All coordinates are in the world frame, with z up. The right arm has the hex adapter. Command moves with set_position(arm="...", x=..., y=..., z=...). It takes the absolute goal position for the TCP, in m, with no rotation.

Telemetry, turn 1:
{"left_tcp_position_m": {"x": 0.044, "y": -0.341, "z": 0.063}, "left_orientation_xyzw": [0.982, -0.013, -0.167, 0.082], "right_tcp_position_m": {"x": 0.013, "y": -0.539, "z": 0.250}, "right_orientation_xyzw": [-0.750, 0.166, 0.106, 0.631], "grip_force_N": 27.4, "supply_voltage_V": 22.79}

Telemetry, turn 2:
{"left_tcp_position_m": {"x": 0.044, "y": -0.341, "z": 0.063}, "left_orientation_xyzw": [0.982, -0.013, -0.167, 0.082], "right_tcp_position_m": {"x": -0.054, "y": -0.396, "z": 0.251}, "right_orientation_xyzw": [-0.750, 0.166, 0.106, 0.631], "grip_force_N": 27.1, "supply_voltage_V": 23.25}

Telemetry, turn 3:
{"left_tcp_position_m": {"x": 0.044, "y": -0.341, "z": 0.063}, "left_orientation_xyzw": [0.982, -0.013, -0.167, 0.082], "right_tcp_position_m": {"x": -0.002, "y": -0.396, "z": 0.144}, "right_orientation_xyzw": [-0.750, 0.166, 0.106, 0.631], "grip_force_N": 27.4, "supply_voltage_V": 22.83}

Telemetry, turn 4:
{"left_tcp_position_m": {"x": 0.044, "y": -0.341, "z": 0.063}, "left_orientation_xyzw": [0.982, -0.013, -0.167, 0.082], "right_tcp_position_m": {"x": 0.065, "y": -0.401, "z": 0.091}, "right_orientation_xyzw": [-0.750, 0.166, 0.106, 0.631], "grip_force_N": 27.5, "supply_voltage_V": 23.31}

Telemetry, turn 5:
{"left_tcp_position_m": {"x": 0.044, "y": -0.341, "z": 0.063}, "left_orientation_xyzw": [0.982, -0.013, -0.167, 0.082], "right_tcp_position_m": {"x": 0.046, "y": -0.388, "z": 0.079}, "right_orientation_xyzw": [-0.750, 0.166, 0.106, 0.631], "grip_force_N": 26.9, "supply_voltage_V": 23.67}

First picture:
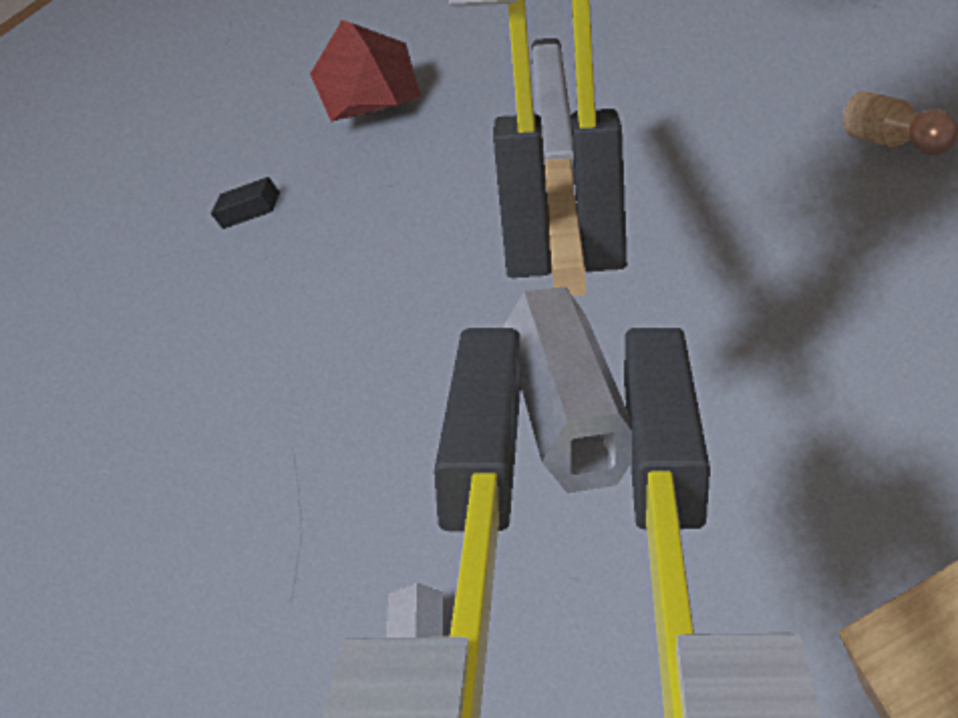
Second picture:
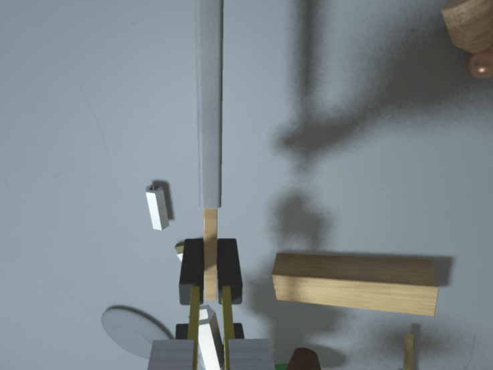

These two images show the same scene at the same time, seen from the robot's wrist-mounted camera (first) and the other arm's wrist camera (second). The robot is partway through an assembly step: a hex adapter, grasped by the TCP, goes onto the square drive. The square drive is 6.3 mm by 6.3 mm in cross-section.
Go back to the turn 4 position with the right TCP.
set_position(arm="right", x=0.065, y=-0.401, z=0.091)
